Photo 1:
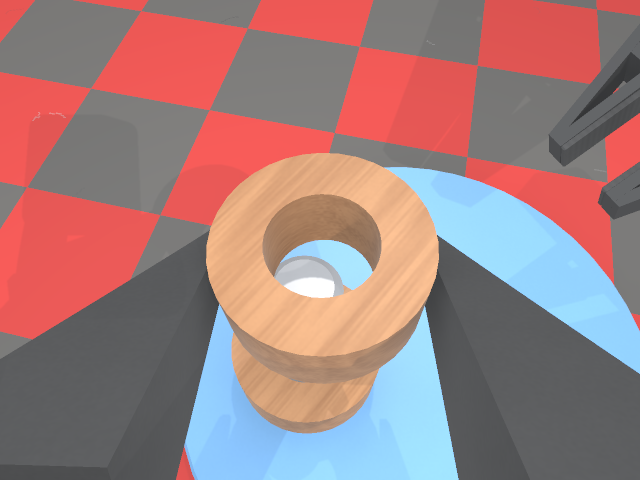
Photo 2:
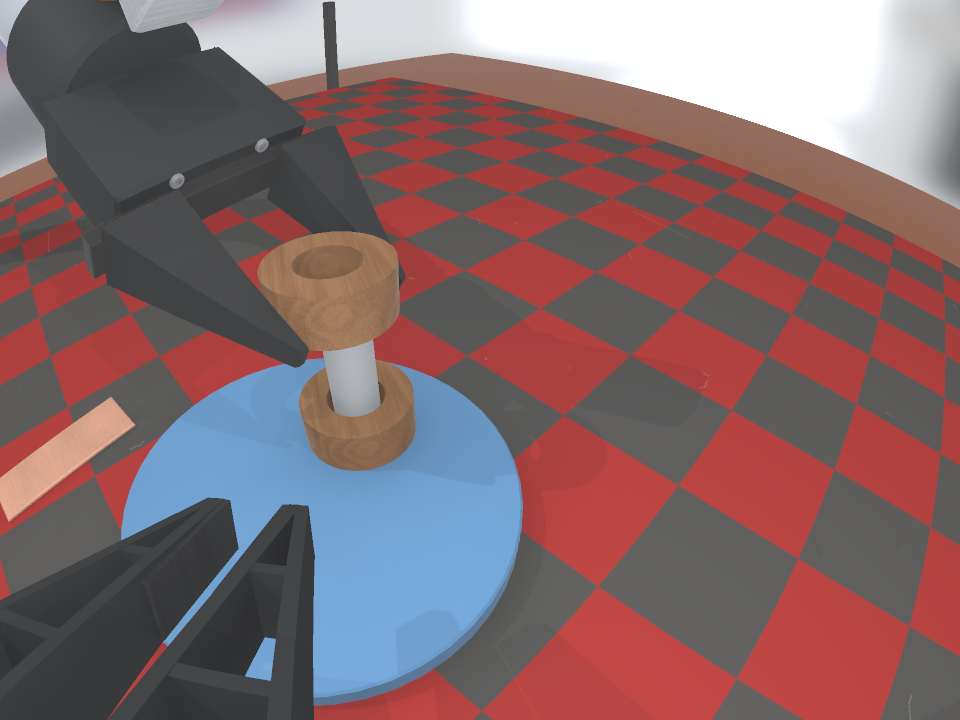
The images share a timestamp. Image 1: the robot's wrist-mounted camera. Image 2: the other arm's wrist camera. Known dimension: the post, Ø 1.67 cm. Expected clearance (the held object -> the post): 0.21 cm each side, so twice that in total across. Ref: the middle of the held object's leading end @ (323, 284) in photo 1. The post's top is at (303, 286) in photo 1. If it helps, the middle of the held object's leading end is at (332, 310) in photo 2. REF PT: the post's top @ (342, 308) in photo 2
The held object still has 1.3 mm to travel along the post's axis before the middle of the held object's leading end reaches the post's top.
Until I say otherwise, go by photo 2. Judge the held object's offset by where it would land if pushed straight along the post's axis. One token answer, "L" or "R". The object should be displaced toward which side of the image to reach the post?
R
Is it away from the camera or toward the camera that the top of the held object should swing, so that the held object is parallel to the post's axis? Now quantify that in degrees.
Toward, 1°
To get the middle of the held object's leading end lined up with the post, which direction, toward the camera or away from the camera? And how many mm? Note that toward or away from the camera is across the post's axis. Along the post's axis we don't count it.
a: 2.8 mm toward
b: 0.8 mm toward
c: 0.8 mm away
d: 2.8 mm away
d
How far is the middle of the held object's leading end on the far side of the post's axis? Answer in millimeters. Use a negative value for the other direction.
-2.8
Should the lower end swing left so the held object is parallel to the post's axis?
No
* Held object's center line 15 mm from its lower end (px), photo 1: (322, 248)
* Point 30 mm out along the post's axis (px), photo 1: (299, 204)
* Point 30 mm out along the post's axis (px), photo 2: (331, 218)
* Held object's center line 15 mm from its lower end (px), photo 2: (327, 266)
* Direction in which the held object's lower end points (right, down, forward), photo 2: [-0.05, 0.79, 0.61]
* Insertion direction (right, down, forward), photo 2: [-0.03, 0.77, 0.63]
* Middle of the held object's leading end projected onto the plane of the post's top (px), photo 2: (333, 314)
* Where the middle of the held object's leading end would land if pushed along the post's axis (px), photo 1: (323, 286)
